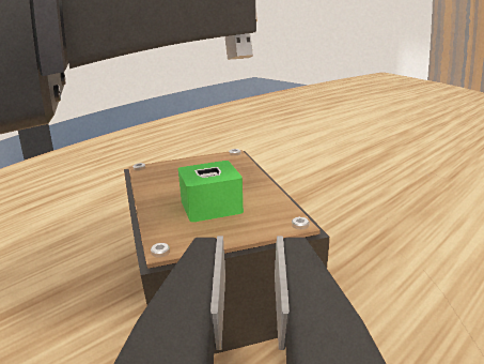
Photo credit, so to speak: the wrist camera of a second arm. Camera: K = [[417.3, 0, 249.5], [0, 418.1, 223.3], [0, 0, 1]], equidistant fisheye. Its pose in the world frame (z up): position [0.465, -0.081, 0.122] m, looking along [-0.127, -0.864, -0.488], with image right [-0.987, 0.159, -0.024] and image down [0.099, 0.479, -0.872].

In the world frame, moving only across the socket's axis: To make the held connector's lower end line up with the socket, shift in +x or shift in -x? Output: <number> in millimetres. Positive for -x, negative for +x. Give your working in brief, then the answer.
Move right ≈ -13.9 mm, along [-1.00, 0.09, 0.00]
Move away from the camera ≈ 5.4 mm, along [-0.09, -1.00, 0.00]
x: -13.9 × -1.0 + 5.4 × -0.09 = 13.4 mm
=> -13.4
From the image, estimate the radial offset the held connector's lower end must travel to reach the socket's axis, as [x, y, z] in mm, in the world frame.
[13.4, -6.6, 0.0]
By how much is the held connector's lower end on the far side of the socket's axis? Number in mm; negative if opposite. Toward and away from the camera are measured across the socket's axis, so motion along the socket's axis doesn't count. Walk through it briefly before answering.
Tip at (241, 57), socket at (208, 172)
Gap along the axis ≈ 44.4 mm
Pushed straight in, it lands at (245, 175)
Its miss has a component of 5.3 px toward the camera
Scale that way ≈ 0.99 px/mm
Offset = 5.3 / 0.99 = 5.4 mm
=> -5.4
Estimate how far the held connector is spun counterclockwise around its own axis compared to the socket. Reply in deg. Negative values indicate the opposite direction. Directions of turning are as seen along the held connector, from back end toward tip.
3
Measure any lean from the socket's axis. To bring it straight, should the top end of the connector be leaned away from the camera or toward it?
Lean it 13 degrees toward the camera.
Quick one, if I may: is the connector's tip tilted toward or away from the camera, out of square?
Toward
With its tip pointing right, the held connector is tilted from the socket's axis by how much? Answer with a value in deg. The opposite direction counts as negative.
4
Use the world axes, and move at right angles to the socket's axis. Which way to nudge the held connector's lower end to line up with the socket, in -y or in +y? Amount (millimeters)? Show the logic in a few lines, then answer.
Move right ≈ -13.9 mm, along [-1.00, 0.09, 0.00]
Move away from the camera ≈ 5.4 mm, along [-0.09, -1.00, 0.00]
y: -13.9 × 0.09 + 5.4 × -1.0 = -6.7 mm
=> 6.7 mm -y
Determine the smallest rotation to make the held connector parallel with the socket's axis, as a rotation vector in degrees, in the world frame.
[-13, -3, 0]
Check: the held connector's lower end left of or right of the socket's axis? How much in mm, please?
13.9 mm right
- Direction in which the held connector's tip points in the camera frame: [0.11, 0.95, 0.29]
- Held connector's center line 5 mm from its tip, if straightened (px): (241, 43)
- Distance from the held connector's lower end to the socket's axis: 14.9 mm
